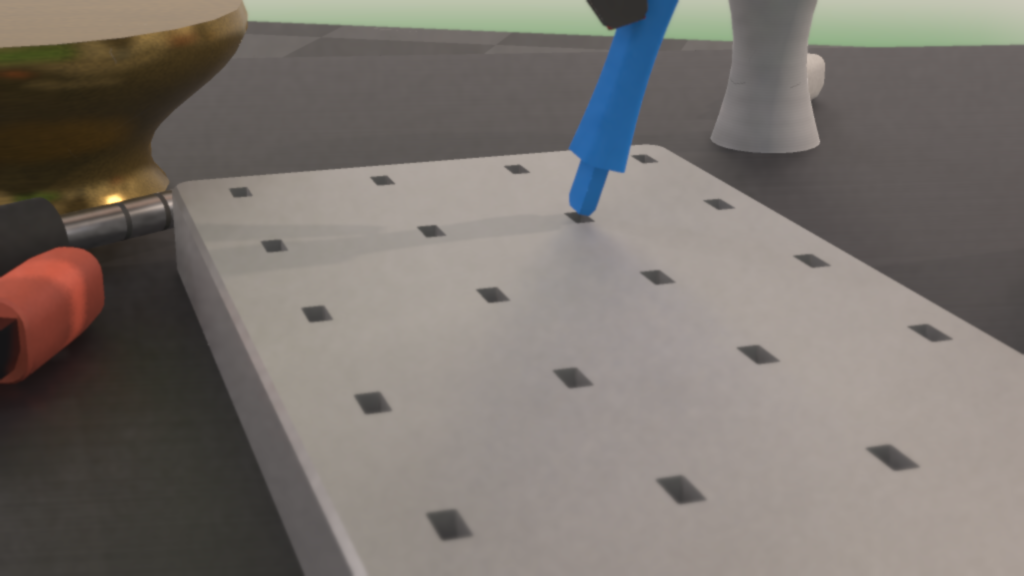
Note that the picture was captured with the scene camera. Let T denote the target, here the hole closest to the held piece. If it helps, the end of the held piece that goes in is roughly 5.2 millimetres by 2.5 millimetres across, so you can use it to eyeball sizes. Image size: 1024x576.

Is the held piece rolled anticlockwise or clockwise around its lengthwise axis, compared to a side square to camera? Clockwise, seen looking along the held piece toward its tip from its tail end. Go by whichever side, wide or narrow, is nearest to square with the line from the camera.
Anticlockwise
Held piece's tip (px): [579, 210]
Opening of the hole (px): [579, 217]
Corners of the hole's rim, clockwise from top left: [563, 213], [582, 211], [595, 221], [576, 223]
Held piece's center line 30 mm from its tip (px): [644, 17]
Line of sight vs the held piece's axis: 76°
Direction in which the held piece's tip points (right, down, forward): [-0.30, 0.91, 0.30]
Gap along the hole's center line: 1.0 mm
